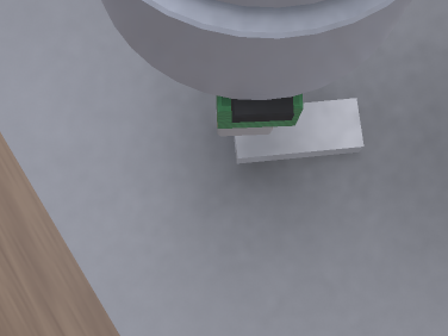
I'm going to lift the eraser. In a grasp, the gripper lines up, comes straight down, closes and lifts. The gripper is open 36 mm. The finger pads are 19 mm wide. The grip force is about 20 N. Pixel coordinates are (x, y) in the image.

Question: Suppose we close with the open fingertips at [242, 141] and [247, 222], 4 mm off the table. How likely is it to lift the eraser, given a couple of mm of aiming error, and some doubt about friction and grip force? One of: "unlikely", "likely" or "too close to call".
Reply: unlikely
